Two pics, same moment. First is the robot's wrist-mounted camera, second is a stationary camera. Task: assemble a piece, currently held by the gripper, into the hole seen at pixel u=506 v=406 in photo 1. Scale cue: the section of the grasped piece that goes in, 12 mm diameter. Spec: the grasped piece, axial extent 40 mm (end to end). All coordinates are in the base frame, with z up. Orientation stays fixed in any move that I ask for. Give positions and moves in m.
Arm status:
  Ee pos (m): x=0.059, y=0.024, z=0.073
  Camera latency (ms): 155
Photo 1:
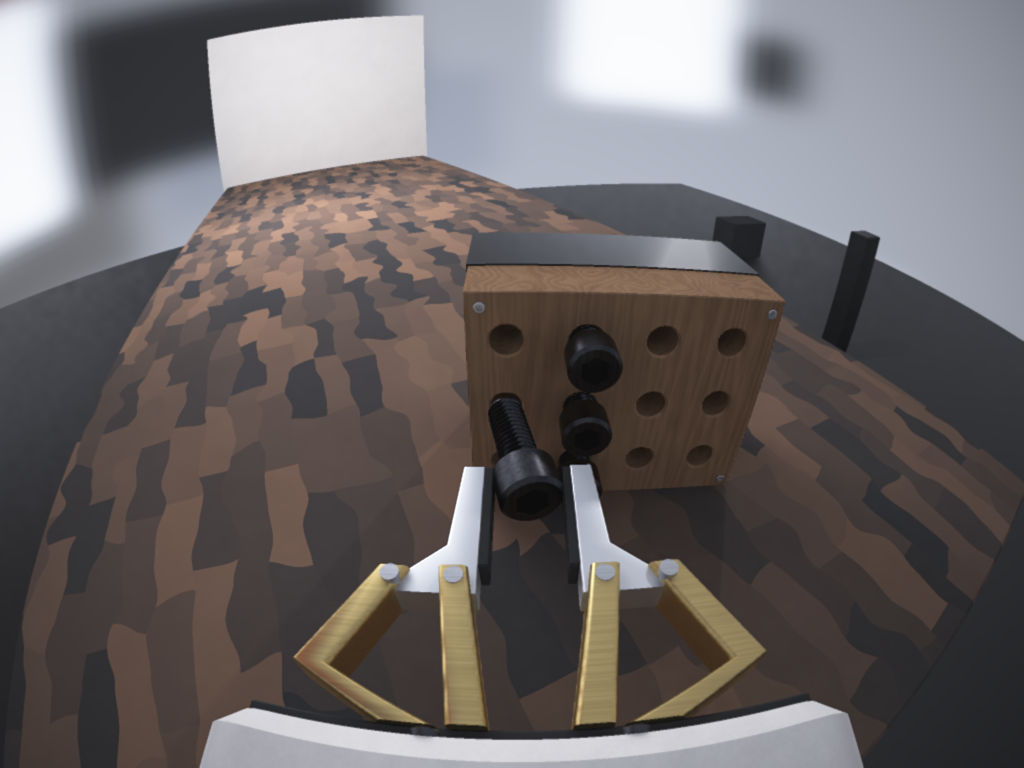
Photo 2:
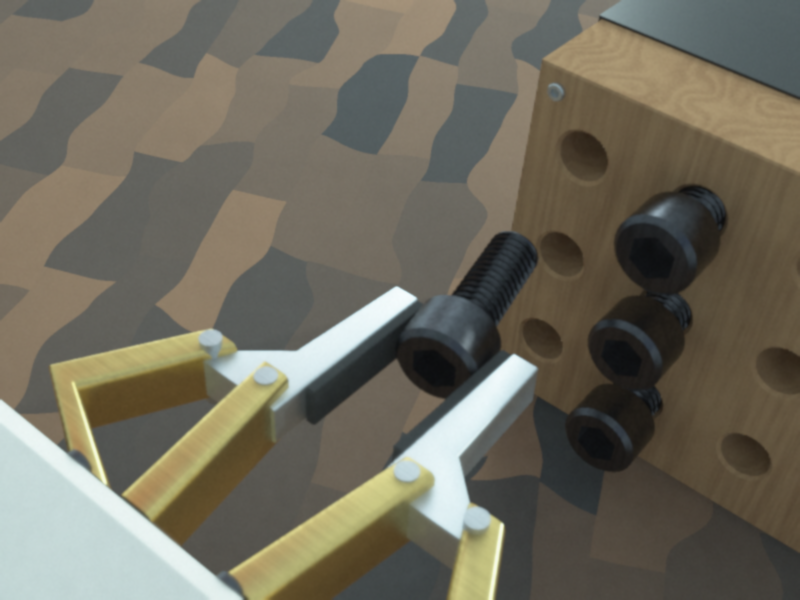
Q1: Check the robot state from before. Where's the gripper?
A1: x=0.059, y=0.024, z=0.073
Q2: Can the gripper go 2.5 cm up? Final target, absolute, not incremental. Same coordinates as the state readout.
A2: x=0.059, y=0.024, z=0.098
